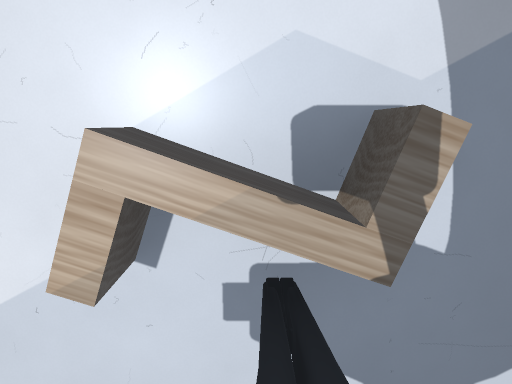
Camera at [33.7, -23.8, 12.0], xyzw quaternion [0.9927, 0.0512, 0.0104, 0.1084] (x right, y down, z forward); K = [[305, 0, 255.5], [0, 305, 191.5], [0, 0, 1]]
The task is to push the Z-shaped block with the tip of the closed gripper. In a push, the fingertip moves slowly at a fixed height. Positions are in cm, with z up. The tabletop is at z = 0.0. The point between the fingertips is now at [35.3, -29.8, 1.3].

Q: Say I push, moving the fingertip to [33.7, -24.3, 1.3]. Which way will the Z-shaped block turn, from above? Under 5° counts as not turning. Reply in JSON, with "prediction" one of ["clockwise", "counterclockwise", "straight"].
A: {"prediction": "counterclockwise"}

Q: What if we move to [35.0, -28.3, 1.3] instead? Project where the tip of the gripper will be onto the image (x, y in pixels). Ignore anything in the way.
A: [276, 251]

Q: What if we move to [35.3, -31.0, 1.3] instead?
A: [275, 314]
